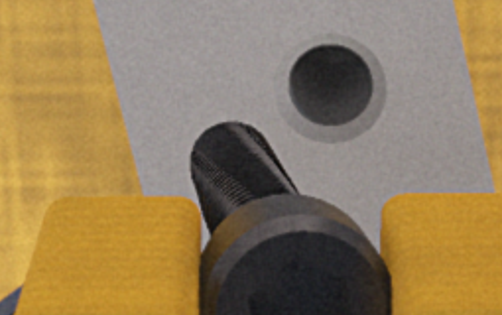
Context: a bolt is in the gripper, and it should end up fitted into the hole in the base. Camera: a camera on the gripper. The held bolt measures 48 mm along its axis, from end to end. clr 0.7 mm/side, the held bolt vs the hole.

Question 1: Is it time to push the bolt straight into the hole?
Not yet. Tilt the bolt's rear end 9° left and 8° away from the camera, pivoting on its tip. Move the bolt 8.7 mm right and 2.4 mm toward the camera. Then push it straight in.
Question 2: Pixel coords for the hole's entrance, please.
(330, 88)
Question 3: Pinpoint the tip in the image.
(230, 161)
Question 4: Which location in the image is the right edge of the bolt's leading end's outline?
(270, 167)
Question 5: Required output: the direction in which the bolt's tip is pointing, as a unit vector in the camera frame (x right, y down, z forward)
[-0.10, -0.05, 0.99]
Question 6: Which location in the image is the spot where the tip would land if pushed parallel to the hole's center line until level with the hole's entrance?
(247, 96)
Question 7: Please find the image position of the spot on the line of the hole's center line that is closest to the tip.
(325, 153)
